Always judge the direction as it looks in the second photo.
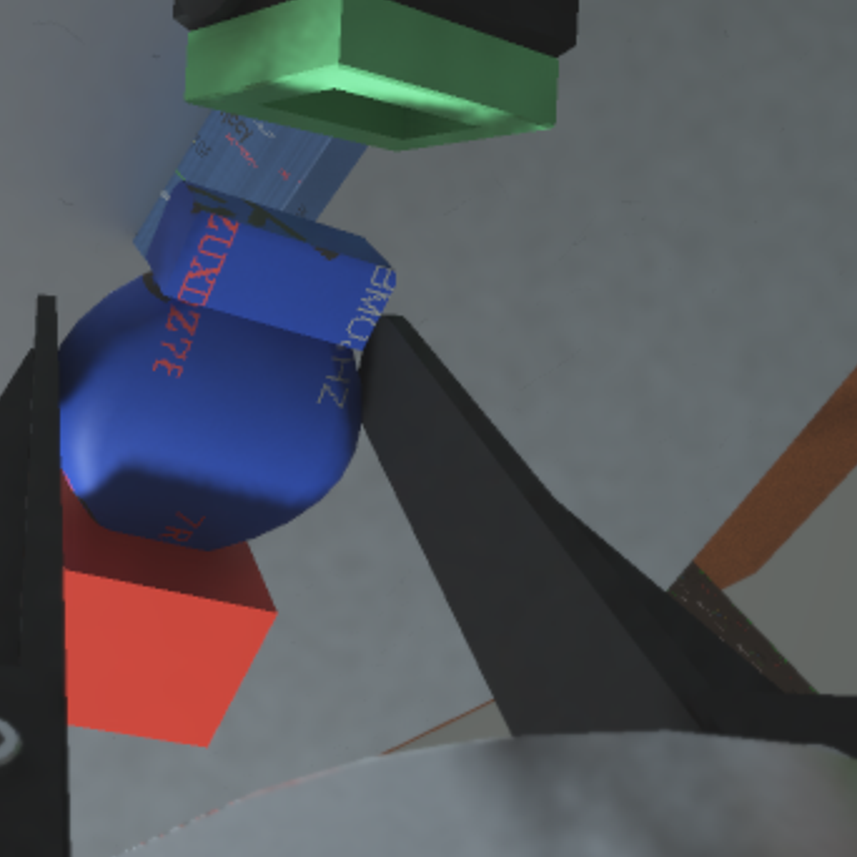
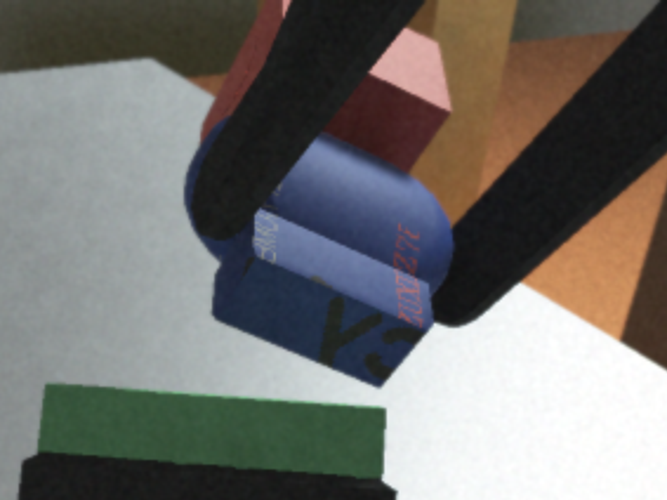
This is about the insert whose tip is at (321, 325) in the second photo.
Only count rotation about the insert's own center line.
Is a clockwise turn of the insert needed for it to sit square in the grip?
yes
